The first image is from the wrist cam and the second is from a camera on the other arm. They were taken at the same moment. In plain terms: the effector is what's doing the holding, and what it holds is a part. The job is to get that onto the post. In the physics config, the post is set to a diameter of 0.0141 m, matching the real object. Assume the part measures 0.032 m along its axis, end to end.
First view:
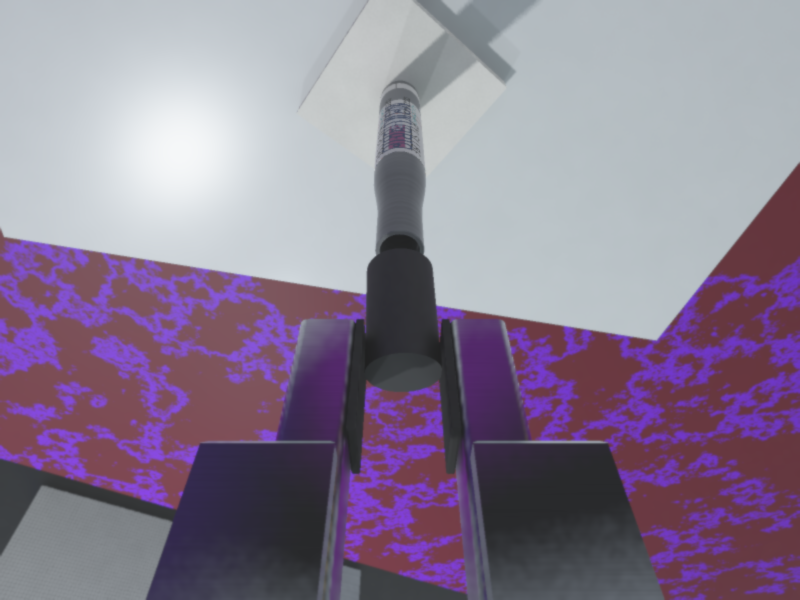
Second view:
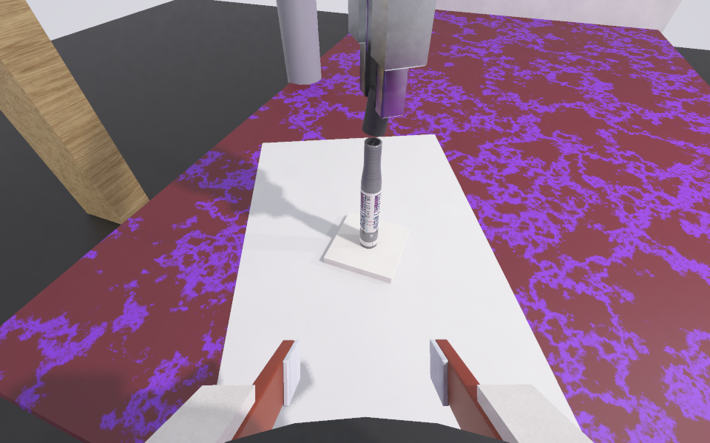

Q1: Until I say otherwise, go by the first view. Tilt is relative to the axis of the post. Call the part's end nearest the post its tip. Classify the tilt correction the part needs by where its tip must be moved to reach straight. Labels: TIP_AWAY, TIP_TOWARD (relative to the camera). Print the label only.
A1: TIP_AWAY
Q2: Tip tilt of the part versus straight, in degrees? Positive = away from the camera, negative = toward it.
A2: -10°
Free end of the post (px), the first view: x=399, y=251
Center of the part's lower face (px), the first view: x=399, y=270
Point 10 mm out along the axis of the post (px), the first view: x=399, y=272
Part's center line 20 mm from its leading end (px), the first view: x=402, y=331
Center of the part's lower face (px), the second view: x=373, y=131
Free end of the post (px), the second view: x=373, y=141
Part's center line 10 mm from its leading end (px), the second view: x=376, y=118
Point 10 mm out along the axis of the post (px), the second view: x=373, y=130
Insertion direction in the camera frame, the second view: [0.00, 0.69, 0.72]
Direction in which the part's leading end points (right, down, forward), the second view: [-0.16, 0.74, 0.66]
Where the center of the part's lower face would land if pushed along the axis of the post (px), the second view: x=373, y=141
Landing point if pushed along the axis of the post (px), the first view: x=399, y=250
